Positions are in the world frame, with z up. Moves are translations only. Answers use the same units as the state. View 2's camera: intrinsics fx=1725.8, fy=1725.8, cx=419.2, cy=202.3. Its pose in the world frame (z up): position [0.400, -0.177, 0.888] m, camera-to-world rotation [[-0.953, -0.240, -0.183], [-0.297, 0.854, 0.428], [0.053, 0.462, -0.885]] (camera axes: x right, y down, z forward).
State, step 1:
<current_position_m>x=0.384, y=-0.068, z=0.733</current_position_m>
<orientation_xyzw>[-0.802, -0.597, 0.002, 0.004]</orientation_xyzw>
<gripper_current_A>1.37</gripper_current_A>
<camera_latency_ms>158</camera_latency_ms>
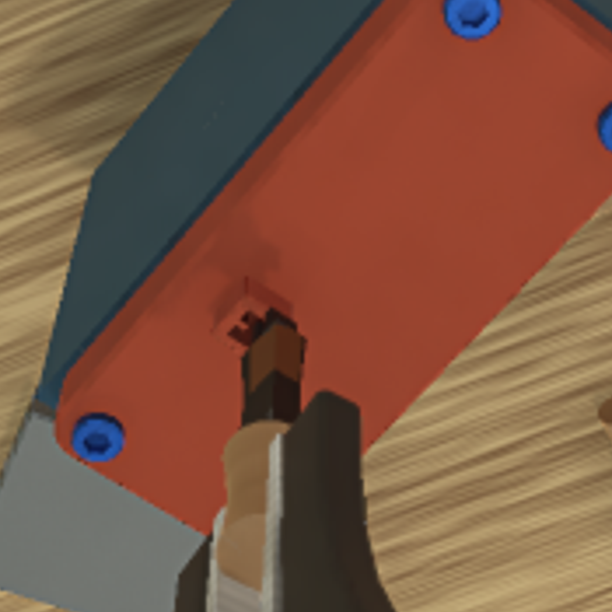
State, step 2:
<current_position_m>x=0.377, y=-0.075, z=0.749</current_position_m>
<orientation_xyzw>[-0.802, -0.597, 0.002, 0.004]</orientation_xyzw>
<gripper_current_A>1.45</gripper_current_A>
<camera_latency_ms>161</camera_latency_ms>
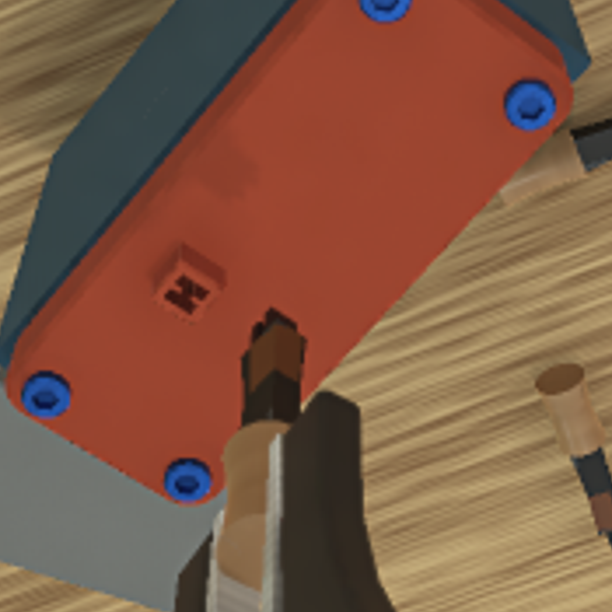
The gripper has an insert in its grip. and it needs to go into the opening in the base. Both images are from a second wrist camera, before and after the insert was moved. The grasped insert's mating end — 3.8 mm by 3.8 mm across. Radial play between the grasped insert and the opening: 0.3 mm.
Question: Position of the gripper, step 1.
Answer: x=0.384, y=-0.068, z=0.733
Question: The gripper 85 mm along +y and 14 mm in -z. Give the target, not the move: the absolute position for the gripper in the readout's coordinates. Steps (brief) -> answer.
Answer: Now at x=0.377, y=-0.075, z=0.749
Move by x=0.000, y=0.085, z=-0.014
x: 0.377 + 0.000 = 0.377
y: -0.075 + 0.085 = 0.010
z: 0.749 - 0.014 = 0.735
Answer: x=0.377, y=0.010, z=0.735
